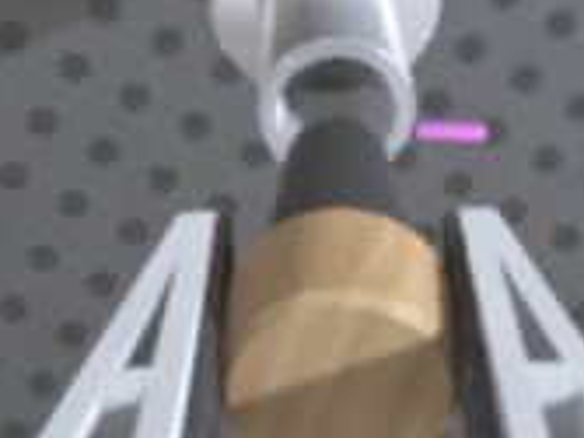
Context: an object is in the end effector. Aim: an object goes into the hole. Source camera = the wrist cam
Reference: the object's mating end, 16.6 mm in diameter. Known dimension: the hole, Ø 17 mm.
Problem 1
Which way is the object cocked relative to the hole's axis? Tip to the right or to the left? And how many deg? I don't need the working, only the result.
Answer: 3 degrees right
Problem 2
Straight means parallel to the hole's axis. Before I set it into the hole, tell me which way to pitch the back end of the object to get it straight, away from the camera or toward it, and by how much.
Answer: Toward the camera by 5°
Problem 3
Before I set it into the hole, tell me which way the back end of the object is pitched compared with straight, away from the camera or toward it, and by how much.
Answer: Away from the camera by 5°
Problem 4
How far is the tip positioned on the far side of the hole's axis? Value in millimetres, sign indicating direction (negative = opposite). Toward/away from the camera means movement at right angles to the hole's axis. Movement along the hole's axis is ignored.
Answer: 0.7
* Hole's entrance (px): x=336, y=112
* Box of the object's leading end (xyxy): [285, 118, 388, 205]
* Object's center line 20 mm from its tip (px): x=338, y=296
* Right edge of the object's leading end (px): x=388, y=159
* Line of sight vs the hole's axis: 32 degrees
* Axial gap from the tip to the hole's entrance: 10.2 mm
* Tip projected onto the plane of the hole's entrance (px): x=332, y=117
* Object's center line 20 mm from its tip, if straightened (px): x=347, y=281
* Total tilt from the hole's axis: 6 degrees
